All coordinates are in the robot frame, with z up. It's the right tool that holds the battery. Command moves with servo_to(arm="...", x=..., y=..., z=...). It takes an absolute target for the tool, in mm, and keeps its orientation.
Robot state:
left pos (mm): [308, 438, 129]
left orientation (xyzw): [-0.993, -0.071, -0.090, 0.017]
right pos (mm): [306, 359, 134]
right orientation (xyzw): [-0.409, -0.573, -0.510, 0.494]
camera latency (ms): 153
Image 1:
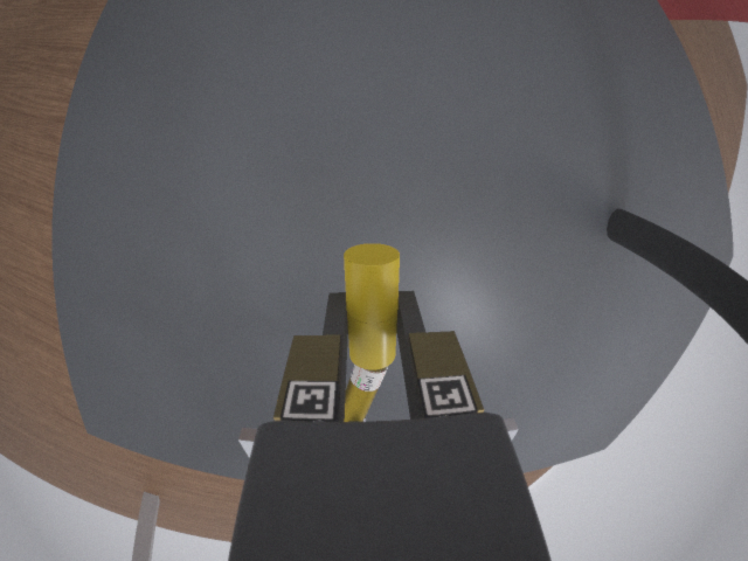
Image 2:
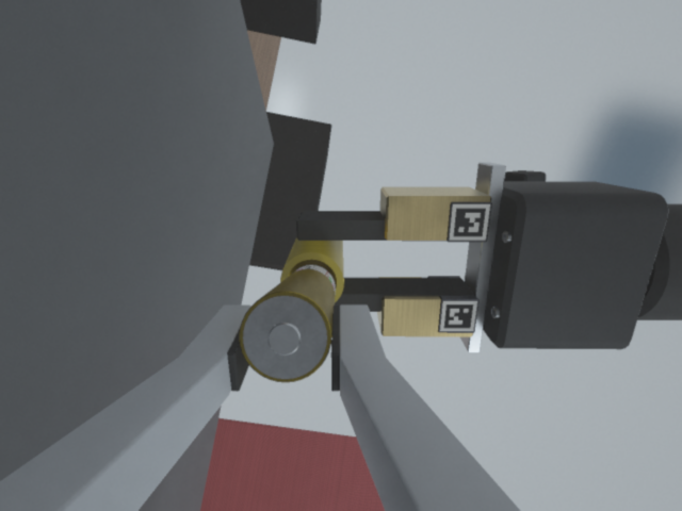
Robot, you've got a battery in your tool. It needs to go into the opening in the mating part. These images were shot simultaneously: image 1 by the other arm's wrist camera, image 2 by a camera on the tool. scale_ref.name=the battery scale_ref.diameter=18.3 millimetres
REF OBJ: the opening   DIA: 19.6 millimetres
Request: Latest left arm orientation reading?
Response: [-0.993, -0.071, -0.090, 0.017]
